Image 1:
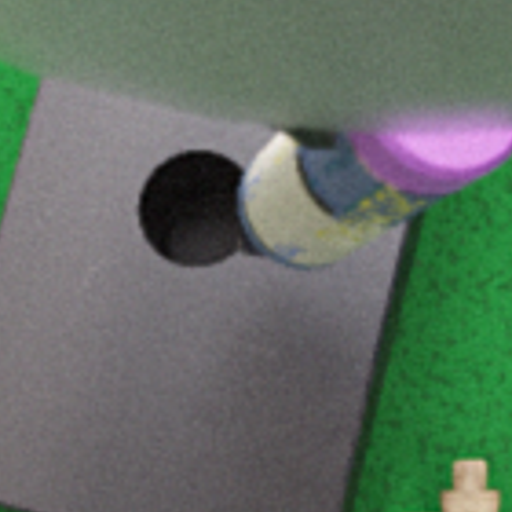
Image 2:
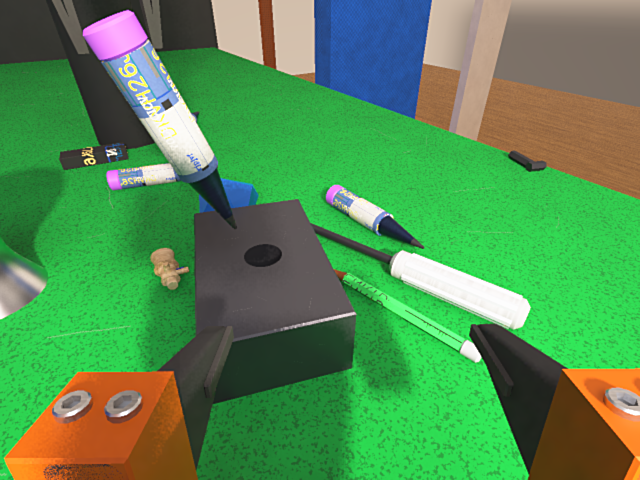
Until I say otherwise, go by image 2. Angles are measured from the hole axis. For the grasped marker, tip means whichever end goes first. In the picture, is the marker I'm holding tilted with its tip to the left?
No
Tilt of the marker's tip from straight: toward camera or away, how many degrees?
Away, 6°
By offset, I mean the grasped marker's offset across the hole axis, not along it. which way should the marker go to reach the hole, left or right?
right
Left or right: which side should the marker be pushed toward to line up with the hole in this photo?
right
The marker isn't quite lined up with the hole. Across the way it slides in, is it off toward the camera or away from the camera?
away
